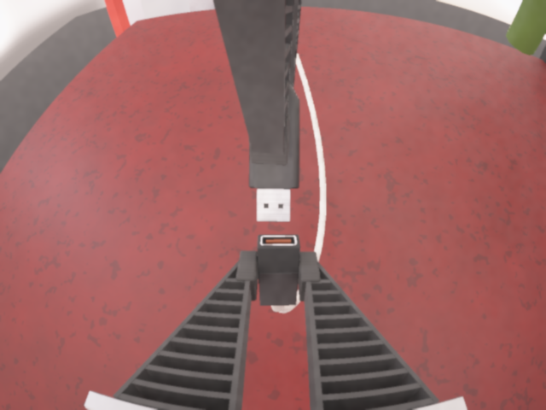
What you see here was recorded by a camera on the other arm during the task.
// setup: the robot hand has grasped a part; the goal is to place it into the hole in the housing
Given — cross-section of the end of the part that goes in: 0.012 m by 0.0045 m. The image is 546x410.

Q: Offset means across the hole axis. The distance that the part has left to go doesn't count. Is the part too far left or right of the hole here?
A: left
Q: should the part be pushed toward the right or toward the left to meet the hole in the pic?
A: toward the right
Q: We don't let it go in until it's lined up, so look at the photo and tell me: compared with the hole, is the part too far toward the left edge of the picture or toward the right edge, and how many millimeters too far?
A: Toward the left edge, 1.9 mm
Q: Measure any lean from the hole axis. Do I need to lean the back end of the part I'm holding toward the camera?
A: Yes.
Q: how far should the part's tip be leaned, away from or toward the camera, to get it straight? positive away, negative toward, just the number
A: +25°
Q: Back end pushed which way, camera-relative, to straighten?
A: Toward the camera.
